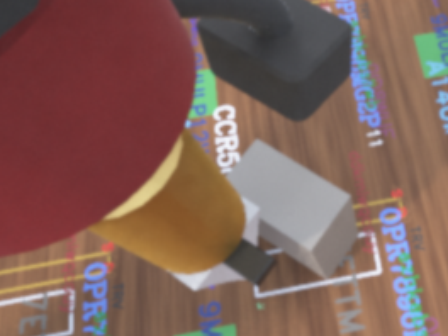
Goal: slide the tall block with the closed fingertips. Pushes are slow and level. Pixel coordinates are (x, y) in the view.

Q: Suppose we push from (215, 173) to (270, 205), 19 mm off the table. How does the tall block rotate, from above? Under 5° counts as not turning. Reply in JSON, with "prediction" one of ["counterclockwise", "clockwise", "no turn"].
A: {"prediction": "no turn"}
